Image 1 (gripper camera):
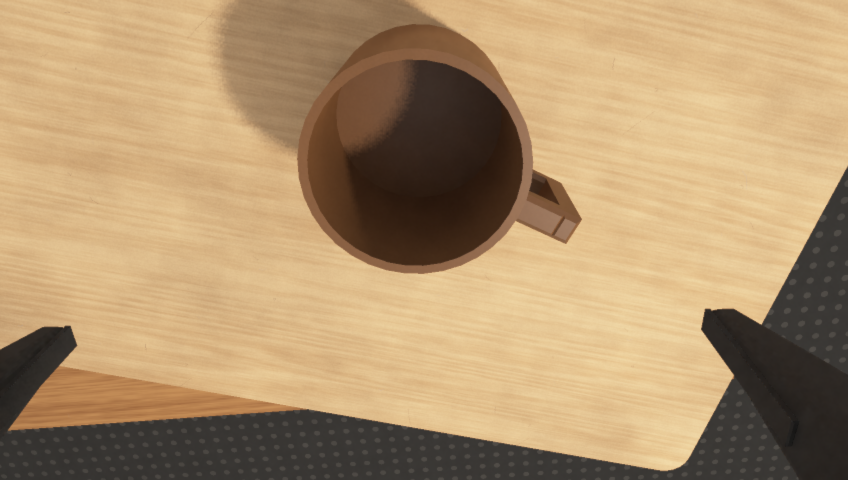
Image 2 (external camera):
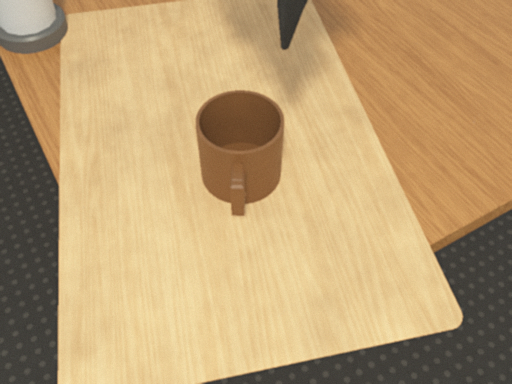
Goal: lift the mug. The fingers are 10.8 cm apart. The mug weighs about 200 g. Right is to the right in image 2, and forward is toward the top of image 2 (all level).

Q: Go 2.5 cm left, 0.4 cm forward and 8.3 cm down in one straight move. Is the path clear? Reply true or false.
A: true
